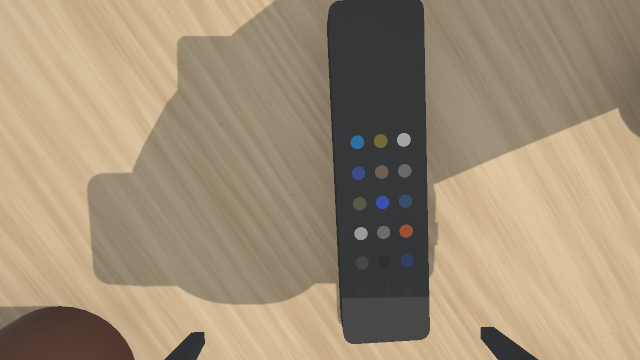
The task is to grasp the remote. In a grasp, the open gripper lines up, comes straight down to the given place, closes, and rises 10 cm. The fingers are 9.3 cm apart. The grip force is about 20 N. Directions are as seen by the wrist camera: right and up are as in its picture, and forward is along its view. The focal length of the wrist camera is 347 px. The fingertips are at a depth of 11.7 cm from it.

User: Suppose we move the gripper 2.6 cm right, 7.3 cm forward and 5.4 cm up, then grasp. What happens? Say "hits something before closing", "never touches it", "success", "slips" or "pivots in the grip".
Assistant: success
